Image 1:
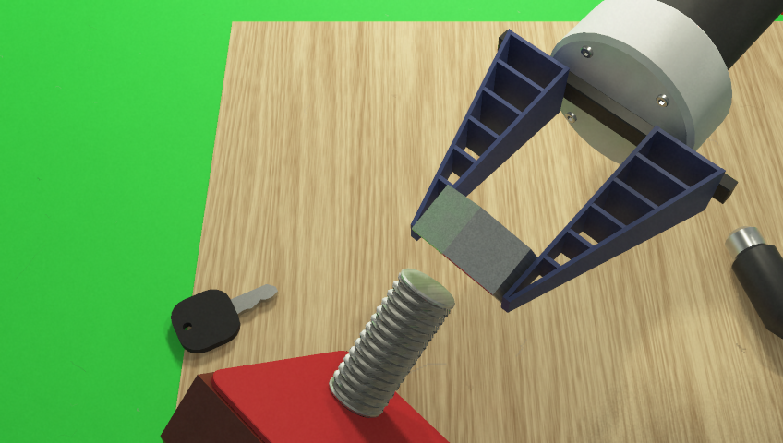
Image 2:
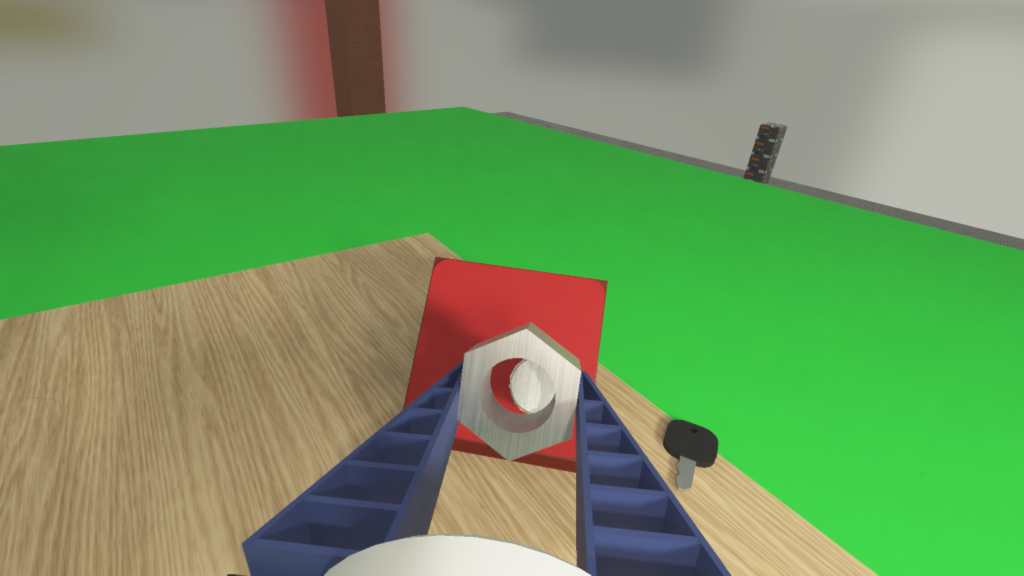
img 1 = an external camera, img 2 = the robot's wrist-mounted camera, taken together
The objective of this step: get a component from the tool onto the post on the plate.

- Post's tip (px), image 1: [429, 286]
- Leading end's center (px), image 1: [458, 268]
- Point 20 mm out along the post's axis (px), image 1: [459, 241]
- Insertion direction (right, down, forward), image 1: [-0.52, 0.81, 0.26]
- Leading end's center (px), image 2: [523, 381]
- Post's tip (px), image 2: [538, 385]
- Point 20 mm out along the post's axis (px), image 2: [537, 382]
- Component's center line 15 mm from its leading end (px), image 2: [519, 391]
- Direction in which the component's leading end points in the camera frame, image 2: [0.11, -0.04, 0.99]
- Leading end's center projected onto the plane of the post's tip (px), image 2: [524, 382]
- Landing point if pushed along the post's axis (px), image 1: [440, 295]
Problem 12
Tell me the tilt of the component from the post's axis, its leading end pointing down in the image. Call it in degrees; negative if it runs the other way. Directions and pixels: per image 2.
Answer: -16
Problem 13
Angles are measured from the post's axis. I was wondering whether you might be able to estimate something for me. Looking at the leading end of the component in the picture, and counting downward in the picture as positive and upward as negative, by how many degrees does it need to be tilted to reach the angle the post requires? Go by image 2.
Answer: +16°
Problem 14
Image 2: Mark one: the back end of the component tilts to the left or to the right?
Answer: left
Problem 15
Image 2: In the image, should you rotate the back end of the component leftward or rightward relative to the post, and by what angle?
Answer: Rightward, 2°
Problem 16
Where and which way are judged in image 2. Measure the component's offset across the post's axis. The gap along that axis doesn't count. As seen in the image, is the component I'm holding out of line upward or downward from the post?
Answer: upward
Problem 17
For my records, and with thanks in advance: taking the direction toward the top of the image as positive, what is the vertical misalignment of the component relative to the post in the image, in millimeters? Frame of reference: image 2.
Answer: +1.0 mm
